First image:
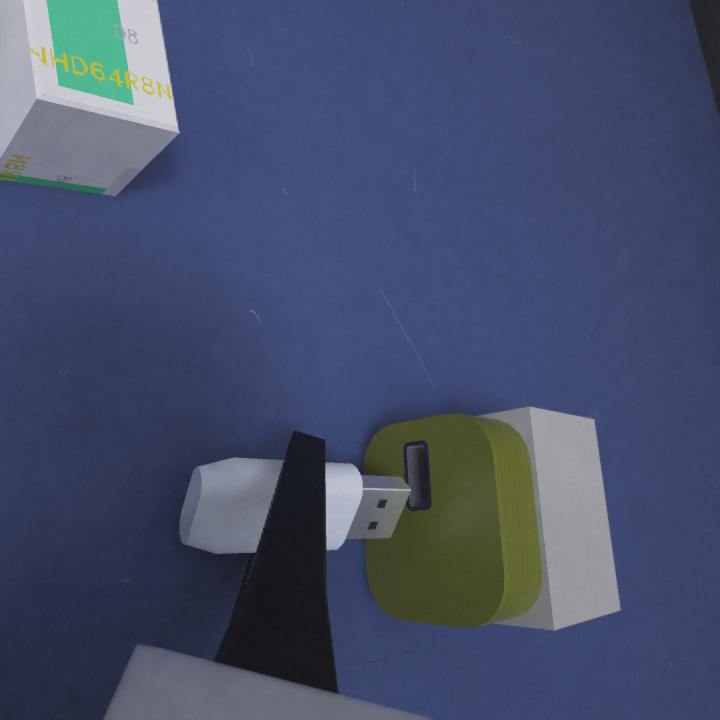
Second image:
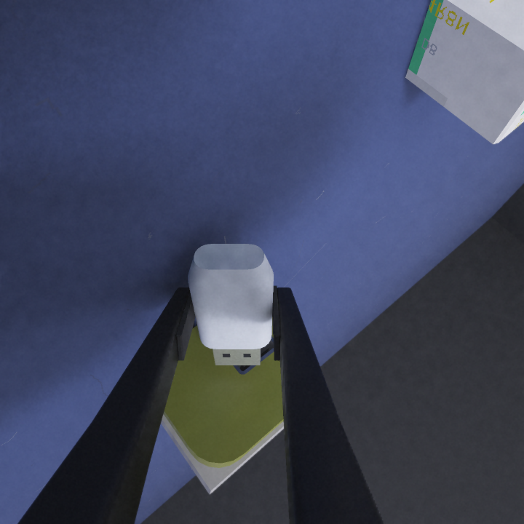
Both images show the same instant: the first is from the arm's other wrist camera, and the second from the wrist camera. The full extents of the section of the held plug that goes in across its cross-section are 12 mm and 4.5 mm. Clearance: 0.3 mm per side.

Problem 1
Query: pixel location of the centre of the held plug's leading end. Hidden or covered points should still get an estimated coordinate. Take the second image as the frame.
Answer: (238, 358)

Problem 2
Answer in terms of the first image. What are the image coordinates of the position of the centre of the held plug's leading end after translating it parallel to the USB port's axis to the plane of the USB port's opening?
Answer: (419, 507)

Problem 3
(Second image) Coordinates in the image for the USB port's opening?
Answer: (254, 351)

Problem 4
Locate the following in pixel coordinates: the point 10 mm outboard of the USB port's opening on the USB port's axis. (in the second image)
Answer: (257, 340)

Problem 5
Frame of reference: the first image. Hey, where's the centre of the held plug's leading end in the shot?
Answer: (396, 507)

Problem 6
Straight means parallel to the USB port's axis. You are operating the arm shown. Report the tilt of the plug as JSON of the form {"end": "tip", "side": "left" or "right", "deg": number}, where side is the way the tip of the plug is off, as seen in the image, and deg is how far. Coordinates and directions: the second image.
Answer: {"end": "tip", "side": "right", "deg": 9}

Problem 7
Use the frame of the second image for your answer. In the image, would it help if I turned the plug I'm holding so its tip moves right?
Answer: No

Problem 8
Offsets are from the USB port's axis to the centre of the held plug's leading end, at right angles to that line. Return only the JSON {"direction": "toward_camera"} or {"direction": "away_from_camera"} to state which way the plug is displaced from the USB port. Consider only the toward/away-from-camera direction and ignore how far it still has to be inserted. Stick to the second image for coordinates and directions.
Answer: {"direction": "toward_camera"}

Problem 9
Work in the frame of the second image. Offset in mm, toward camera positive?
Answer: 5.3 mm

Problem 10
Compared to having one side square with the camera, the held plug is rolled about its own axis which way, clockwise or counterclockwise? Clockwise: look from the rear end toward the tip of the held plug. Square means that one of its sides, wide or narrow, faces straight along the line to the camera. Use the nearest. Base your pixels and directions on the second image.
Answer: Clockwise

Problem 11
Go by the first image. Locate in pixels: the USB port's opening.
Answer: (417, 475)

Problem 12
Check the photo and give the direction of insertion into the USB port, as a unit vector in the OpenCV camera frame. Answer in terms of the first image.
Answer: [0.72, 0.16, 0.67]

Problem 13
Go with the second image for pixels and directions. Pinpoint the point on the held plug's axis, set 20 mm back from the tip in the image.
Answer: (234, 317)

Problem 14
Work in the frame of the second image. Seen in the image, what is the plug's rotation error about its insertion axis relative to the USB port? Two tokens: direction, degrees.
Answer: clockwise 40

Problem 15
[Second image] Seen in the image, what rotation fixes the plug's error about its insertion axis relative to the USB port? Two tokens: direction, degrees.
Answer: anticlockwise 40

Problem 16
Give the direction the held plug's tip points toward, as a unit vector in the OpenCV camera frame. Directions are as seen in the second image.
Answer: [0.00, 0.65, 0.76]

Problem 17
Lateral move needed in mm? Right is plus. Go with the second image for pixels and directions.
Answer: 3.8 mm

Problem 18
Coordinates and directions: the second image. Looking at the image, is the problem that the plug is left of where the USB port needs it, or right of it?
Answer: It's left of it.

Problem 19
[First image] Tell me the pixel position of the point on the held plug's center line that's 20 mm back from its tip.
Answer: (306, 506)

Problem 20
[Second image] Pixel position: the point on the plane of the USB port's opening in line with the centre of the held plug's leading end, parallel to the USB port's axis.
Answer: (236, 365)

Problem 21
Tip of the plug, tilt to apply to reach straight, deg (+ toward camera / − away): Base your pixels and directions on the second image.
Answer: -9°
